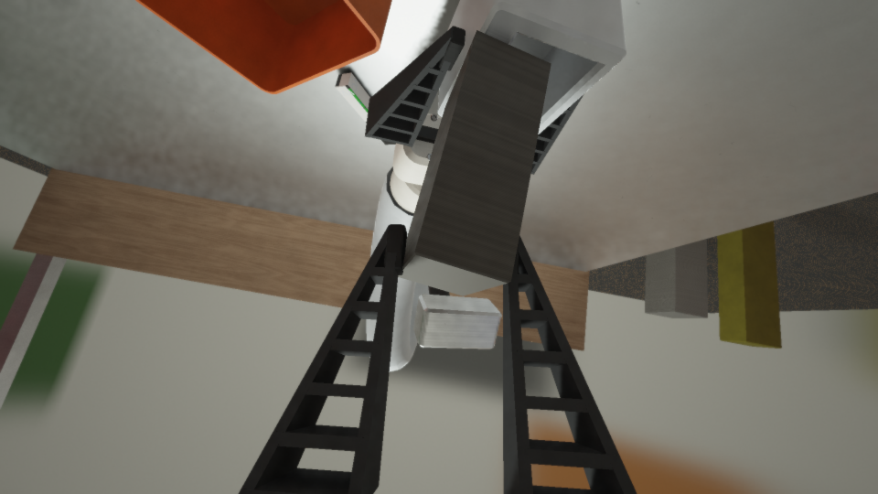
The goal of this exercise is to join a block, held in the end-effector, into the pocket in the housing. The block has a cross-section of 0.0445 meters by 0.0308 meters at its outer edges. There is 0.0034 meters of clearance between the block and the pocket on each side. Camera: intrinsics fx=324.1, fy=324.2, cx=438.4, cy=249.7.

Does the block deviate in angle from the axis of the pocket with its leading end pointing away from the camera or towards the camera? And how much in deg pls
5° away

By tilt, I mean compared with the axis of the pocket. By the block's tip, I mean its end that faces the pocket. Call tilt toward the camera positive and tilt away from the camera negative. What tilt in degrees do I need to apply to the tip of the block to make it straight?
+5°

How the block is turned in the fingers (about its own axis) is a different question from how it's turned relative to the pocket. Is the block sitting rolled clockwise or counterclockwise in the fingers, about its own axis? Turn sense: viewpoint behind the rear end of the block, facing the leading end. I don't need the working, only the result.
clockwise

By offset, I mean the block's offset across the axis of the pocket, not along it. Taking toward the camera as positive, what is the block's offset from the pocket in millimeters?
12 mm

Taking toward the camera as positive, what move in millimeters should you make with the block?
-12 mm

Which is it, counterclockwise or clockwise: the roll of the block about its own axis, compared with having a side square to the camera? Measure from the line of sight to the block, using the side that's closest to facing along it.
clockwise

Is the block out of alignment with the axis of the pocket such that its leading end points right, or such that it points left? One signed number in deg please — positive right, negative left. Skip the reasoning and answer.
10

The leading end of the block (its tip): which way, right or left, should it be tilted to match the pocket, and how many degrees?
Left, 10°

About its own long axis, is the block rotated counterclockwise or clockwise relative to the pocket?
counterclockwise

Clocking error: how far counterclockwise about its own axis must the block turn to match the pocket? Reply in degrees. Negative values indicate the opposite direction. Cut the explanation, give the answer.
-4

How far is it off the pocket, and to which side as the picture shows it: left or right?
14 mm to the left

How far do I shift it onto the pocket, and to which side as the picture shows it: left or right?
14 mm to the right

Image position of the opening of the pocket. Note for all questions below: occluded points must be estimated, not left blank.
(523, 95)

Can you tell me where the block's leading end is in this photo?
(491, 87)

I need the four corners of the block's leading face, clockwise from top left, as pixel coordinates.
(478, 31), (549, 62), (500, 128), (446, 106)

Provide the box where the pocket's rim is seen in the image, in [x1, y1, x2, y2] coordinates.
[464, 37, 598, 134]

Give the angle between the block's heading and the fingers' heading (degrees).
13

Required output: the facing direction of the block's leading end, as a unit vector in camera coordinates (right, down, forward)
[0.24, -0.93, 0.28]

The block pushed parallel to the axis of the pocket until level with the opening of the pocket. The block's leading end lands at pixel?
(491, 78)

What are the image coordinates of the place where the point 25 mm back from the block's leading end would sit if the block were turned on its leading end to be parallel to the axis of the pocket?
(490, 138)

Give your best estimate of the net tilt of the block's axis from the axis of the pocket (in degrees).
11
